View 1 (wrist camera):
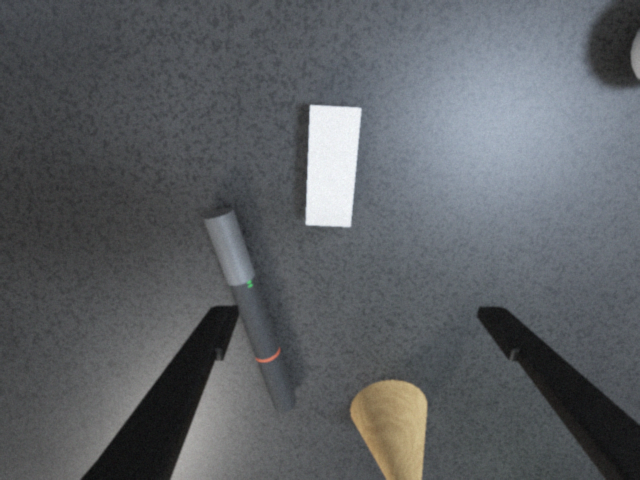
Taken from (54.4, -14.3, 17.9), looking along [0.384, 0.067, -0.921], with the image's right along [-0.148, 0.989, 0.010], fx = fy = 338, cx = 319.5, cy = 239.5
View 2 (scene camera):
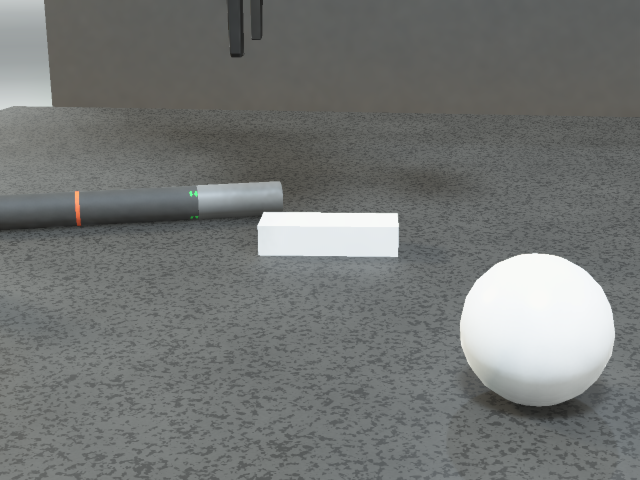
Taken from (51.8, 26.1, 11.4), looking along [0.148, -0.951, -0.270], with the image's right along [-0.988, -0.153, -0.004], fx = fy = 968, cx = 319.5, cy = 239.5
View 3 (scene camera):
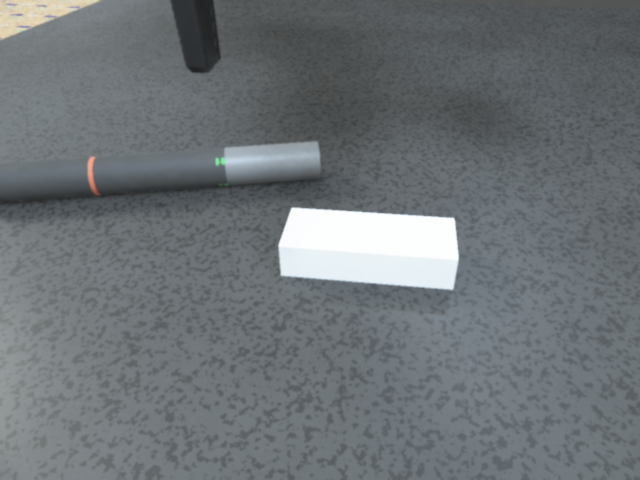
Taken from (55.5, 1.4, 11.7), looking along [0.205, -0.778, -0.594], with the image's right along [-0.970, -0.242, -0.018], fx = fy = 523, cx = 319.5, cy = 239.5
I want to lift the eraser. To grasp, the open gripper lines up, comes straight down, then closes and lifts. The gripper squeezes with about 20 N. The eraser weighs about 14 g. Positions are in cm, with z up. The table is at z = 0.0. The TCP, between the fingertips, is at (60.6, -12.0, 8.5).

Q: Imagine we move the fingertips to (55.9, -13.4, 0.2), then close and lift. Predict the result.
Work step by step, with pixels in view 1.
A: Open fingertips: (250, 132) and (408, 134)
Their height above the table: 0.2 cm
Way in: clear.
The fingers overlap it by 1.0 cm from their tips.
Width at the pads: 2.2 cm
Once gripped, the pads press on it head-on.
Weight: about 14 g
Center of mass: (331, 167), 1.6 cm horizontally from the middle of where it's gripped
The pads can hold that.
Answer: It's held firmly, and lifts cleanly.

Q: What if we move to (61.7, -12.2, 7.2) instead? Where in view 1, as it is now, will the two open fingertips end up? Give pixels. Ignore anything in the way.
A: (239, 314) and (447, 315)
